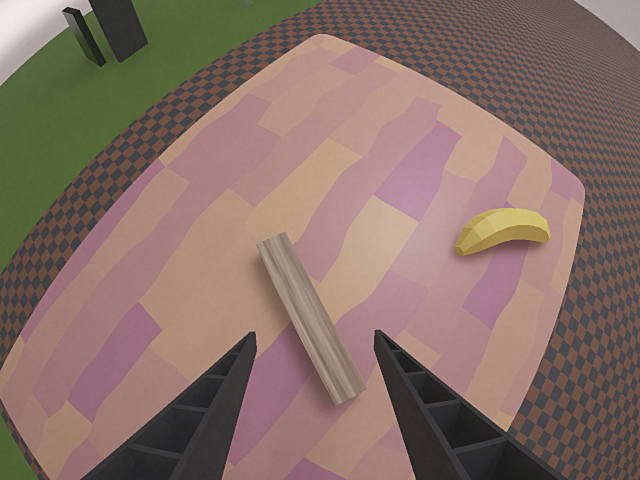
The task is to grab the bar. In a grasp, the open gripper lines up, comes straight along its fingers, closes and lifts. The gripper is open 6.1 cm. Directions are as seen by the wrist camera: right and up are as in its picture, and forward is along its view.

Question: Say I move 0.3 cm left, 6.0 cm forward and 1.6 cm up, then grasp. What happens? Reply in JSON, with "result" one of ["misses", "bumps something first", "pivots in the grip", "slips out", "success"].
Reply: {"result": "slips out"}

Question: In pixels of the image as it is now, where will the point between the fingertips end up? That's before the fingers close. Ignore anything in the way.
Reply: (312, 292)

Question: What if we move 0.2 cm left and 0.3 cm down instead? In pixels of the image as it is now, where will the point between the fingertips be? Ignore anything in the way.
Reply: (310, 346)

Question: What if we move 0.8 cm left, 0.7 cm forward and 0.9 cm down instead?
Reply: (301, 353)
